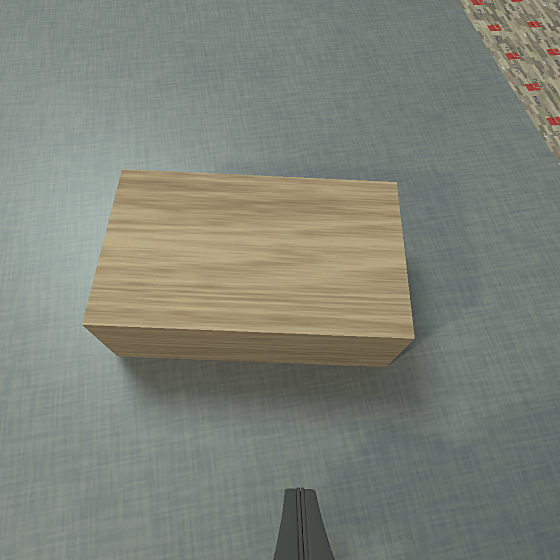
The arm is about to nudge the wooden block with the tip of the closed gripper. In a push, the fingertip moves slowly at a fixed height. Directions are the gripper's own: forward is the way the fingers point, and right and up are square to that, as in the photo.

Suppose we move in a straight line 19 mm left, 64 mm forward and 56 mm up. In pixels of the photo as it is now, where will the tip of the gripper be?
(248, 238)

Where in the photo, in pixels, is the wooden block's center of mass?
(256, 269)

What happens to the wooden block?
It slides along with almost no turn.

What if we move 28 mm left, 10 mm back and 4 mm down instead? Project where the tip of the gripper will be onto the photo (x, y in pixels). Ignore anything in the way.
(194, 536)
